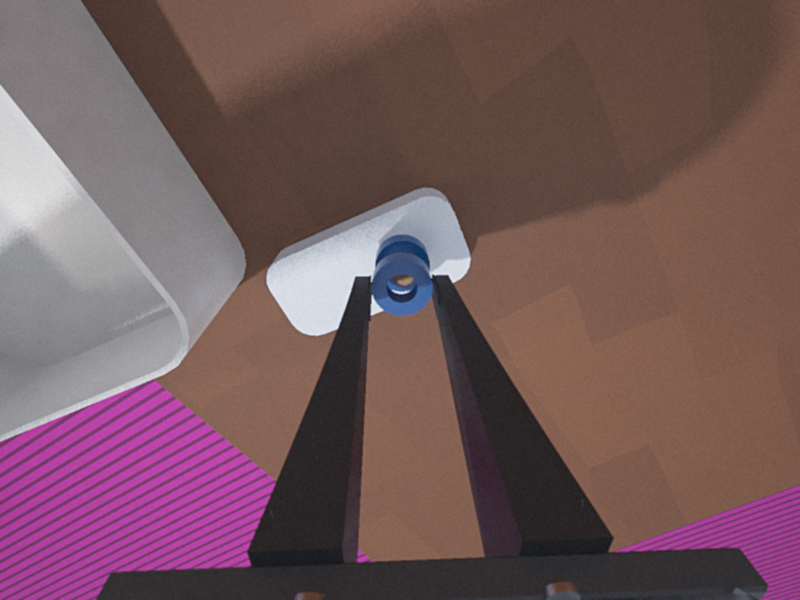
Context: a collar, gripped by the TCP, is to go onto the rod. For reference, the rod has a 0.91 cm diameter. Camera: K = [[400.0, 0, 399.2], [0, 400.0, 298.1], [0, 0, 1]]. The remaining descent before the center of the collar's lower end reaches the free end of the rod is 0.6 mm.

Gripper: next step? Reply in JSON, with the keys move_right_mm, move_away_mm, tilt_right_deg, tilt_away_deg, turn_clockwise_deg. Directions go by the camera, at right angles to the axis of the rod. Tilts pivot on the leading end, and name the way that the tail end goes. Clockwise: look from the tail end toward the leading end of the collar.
{"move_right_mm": 0.9, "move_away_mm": -1.1, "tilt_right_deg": 1, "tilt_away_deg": 2, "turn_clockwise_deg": 0}
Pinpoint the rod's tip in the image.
(403, 276)
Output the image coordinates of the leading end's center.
(401, 279)
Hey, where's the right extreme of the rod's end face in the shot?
(411, 276)
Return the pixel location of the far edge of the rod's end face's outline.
(404, 284)
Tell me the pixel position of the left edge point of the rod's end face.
(395, 277)
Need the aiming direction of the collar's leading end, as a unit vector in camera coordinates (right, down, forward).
[-0.02, -0.44, 0.90]
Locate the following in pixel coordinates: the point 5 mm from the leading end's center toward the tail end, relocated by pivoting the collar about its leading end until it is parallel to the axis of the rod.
(402, 285)
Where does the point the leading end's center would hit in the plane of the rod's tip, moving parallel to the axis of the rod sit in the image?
(401, 279)
